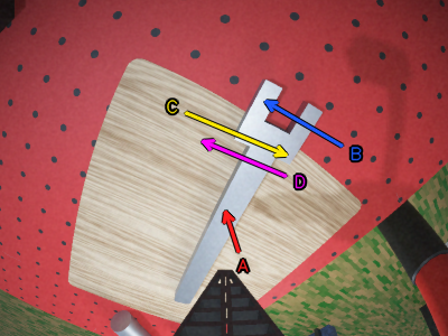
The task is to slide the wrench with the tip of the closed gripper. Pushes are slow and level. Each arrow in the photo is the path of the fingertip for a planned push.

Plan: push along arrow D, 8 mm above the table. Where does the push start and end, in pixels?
From [285, 175] to [203, 141]

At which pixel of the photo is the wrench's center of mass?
[226, 214]

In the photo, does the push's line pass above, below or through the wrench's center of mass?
Above it

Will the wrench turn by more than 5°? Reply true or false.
true
